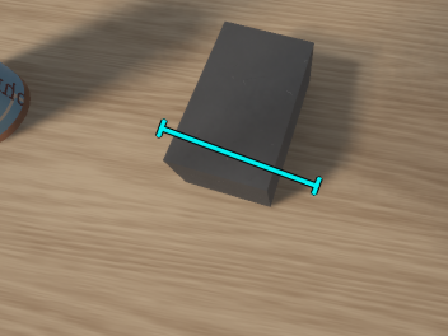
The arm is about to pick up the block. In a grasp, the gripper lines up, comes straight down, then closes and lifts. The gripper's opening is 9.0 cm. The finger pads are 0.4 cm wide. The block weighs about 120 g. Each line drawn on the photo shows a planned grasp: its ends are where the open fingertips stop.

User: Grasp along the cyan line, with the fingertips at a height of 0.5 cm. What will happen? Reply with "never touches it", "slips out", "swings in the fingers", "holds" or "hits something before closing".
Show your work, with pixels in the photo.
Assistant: Open fingertips: (161, 128) and (316, 185)
Way in: clear.
The fingers overlap it by 3.2 cm from their tips.
Width at the pads: 4.7 cm
Once gripped, the pads press on it head-on.
Weight: about 120 g
Center of mass: (247, 114), 1.9 cm horizontally from the middle of where it's gripped
The pads can hold that.
Answer: holds
